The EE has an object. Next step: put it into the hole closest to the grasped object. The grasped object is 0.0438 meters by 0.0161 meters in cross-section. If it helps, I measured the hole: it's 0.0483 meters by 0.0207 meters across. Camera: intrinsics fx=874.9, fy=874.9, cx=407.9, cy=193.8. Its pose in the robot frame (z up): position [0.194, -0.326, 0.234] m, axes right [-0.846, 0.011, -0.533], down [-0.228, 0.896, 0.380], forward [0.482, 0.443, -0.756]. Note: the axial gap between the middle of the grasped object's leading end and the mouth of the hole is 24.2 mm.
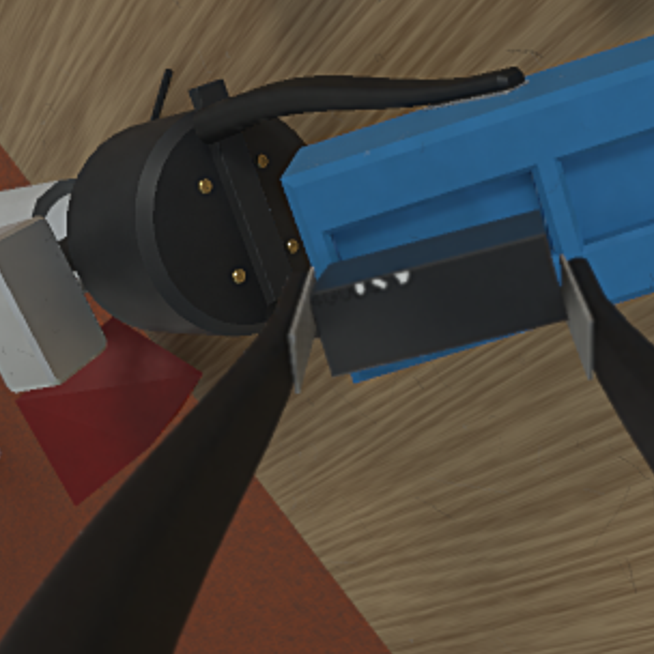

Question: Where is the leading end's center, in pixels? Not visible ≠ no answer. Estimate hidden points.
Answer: [443, 274]
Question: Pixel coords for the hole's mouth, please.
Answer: [443, 246]
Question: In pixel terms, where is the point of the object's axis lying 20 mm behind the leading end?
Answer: [436, 303]
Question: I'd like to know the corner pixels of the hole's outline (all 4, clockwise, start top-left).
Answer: [329, 235], [532, 172], [557, 256], [357, 317]
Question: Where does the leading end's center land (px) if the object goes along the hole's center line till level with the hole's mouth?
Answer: [437, 242]
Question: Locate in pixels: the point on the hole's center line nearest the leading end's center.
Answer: [450, 278]
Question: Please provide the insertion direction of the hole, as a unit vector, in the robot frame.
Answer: [0.53, 0.24, -0.81]
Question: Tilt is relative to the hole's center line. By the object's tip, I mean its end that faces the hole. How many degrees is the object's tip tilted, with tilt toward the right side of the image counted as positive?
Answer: 6°
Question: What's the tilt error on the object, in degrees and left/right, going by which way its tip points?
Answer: 6° right
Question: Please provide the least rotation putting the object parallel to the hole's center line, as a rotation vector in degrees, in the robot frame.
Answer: [-1, -6, -3]
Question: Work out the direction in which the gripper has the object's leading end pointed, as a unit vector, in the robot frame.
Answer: [0.43, 0.28, -0.86]
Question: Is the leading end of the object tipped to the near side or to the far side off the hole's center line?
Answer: far side
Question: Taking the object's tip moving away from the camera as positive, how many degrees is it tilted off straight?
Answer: 4°
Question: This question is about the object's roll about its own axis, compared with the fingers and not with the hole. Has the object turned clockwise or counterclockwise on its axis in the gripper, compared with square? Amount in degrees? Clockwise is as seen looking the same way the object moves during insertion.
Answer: counterclockwise, 13°
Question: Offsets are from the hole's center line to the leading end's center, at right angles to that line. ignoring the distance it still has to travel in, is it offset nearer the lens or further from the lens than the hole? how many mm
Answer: nearer the lens, 1.1 mm
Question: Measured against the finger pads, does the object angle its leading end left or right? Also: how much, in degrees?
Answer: right, 4°
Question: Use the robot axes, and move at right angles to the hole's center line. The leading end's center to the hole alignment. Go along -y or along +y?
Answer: +y
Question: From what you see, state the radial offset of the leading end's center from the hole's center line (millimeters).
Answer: 1.7 mm
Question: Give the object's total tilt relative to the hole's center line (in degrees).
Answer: 7°
